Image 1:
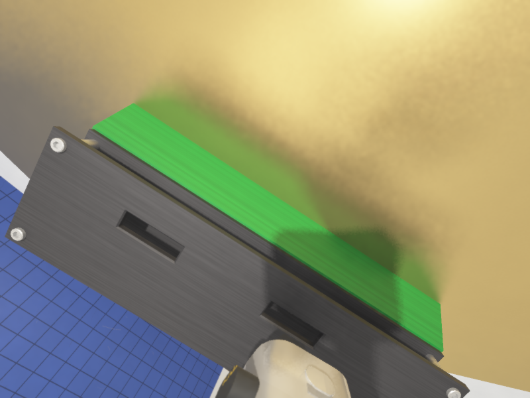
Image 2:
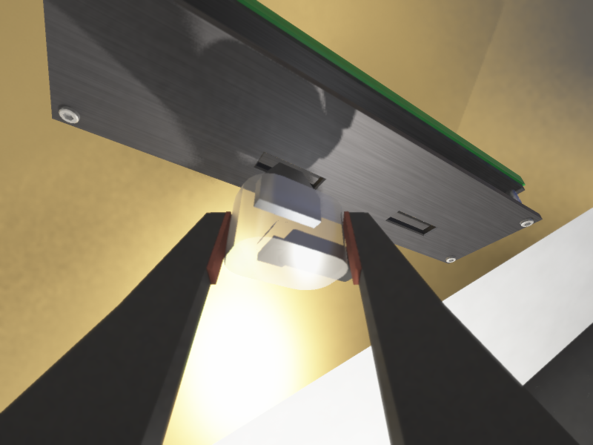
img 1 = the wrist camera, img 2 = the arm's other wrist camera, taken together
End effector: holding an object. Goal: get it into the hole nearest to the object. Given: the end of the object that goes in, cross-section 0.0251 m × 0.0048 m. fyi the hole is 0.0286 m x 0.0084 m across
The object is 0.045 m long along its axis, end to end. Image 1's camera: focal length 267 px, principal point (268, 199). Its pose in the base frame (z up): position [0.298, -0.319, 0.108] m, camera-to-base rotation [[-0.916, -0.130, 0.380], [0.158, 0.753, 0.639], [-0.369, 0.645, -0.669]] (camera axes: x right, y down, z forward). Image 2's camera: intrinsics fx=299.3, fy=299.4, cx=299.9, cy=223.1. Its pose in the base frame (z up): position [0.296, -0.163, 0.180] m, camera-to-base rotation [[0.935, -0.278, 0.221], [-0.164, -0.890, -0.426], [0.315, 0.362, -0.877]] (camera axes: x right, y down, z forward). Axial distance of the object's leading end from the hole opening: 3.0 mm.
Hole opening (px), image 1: (292, 325)
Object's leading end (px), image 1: (292, 340)
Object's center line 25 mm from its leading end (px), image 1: (295, 392)
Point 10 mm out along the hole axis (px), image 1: (293, 341)
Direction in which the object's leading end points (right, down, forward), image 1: [0.05, -0.22, 0.97]
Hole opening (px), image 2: (290, 173)
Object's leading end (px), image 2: (289, 168)
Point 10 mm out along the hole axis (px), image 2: (290, 190)
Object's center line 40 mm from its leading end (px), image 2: (287, 254)
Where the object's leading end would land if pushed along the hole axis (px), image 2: (289, 163)
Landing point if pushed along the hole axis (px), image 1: (292, 336)

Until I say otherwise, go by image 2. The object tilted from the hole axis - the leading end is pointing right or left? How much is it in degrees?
Right, 1 degree

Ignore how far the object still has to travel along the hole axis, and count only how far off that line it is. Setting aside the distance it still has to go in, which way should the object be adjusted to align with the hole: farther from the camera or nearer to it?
Farther

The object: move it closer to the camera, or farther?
Farther

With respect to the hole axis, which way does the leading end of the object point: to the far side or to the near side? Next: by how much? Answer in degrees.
Far side, 1 degree

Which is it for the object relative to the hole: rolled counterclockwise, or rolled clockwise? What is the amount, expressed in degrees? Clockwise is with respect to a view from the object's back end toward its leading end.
0 degrees

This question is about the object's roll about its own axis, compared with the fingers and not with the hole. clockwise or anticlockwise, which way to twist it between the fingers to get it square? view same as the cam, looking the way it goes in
anticlockwise

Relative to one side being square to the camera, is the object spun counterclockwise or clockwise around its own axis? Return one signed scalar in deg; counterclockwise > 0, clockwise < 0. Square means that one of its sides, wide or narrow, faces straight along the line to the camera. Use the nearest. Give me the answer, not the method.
-28
